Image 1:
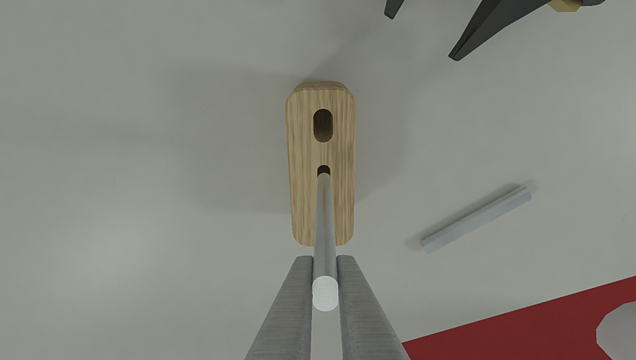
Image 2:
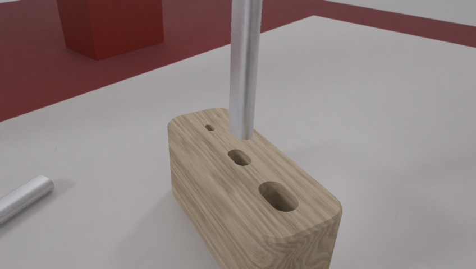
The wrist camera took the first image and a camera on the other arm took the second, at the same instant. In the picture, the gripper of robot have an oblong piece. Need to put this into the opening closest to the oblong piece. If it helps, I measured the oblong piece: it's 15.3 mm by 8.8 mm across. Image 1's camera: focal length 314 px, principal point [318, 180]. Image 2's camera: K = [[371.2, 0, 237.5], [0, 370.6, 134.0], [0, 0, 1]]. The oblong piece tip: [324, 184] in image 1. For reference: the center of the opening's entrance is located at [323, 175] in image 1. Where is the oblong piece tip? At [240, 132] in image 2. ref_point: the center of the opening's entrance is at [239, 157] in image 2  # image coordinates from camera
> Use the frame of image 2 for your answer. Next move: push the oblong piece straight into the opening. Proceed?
Yes. It's lined up and straight, so guide it straight in.
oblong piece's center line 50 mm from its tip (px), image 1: [324, 223]
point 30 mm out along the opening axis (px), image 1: [324, 193]
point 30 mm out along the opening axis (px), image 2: [241, 104]
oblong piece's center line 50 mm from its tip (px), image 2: [245, 30]
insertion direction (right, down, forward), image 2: [-0.04, 0.86, 0.51]
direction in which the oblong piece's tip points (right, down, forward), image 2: [-0.04, 0.86, 0.51]
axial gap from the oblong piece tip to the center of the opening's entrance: 15.0 mm
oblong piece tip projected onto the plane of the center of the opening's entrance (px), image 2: [239, 157]
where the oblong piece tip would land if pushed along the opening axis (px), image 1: [324, 175]
